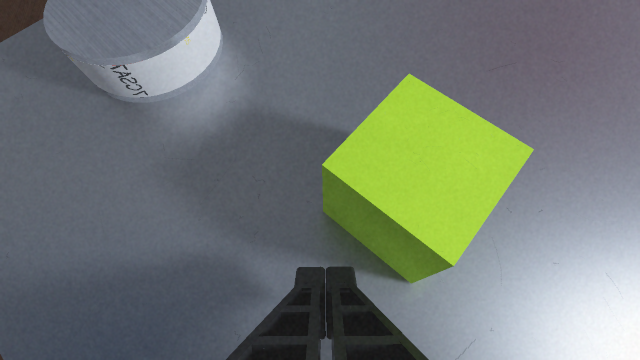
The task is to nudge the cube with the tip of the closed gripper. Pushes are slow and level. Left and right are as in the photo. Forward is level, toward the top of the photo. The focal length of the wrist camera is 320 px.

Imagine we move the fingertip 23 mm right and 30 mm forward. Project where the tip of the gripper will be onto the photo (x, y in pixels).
(382, 211)

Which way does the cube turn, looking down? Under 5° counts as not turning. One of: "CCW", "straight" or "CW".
straight

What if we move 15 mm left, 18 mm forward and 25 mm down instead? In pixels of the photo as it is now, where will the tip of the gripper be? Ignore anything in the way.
(293, 253)
